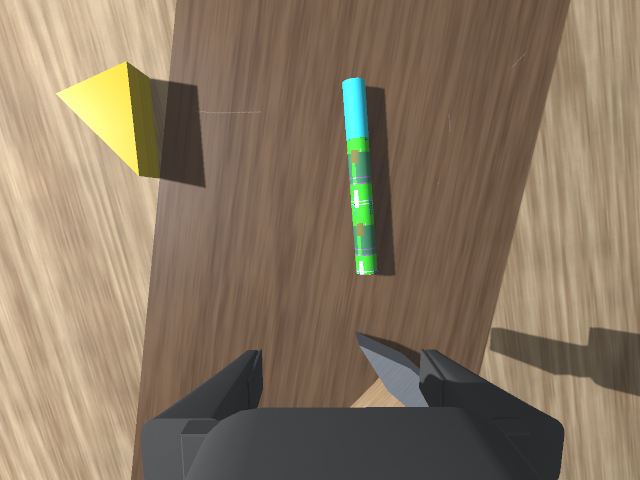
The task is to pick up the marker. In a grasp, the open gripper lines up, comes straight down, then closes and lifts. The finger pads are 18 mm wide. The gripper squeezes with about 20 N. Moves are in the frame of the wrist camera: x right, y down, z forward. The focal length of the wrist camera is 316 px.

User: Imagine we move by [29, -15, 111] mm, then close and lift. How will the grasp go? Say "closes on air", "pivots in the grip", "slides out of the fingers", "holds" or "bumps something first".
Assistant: closes on air

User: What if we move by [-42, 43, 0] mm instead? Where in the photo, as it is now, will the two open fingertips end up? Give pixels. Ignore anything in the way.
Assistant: [163, 469] and [320, 468]

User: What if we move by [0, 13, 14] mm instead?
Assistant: [267, 385] and [410, 385]

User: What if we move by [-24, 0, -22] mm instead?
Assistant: [183, 393] and [370, 393]

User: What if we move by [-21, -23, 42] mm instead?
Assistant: [239, 297] and [359, 297]
